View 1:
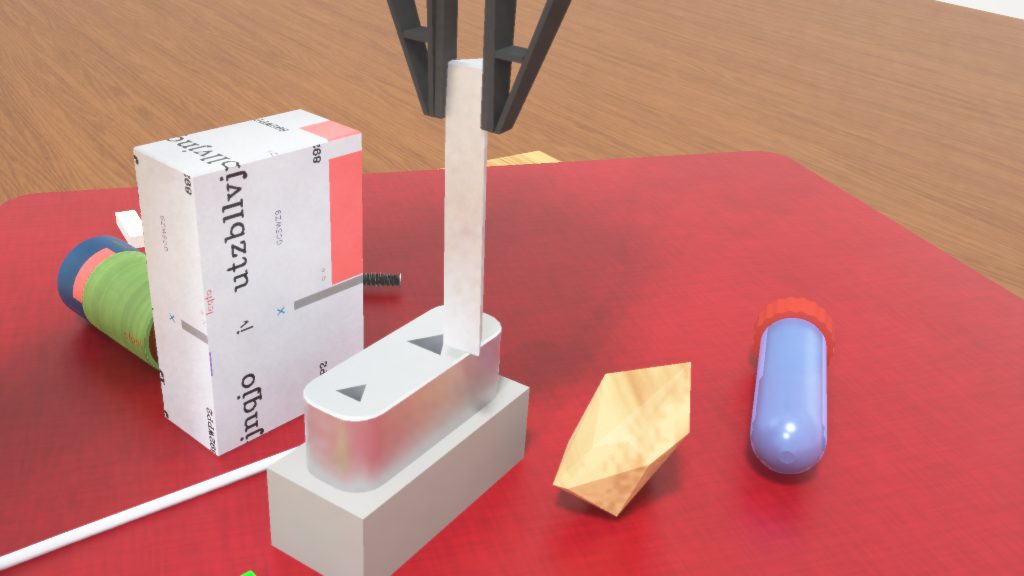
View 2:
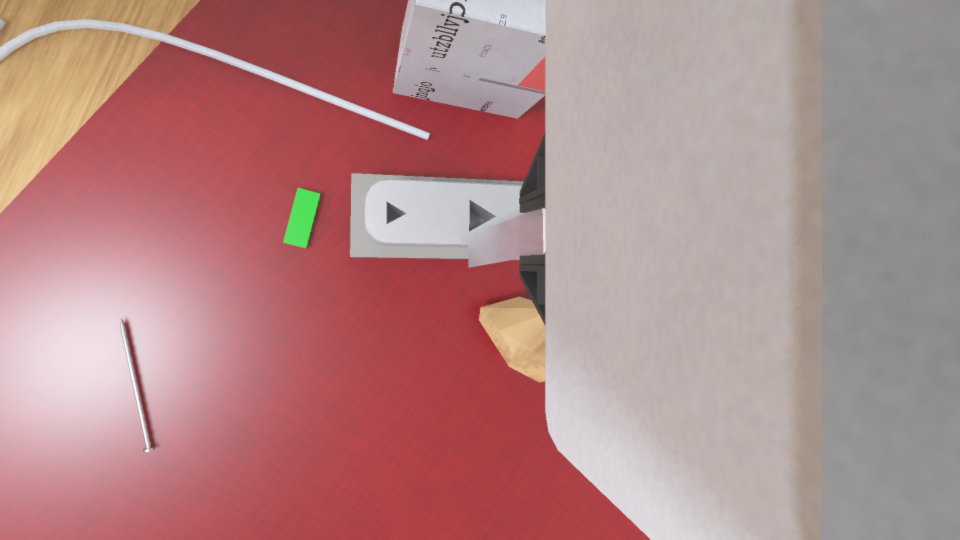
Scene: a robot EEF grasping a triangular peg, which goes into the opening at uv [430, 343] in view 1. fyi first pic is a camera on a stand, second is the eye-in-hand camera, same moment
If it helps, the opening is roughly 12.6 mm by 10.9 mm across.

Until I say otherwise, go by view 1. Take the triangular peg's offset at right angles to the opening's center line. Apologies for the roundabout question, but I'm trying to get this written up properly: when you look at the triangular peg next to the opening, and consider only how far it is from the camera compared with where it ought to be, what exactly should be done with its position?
Move it farther from the camera
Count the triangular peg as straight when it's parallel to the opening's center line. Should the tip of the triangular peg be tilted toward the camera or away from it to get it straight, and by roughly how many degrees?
Away from the camera, 4°
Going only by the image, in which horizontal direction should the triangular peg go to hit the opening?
Leftward
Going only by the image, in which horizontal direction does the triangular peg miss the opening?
Rightward
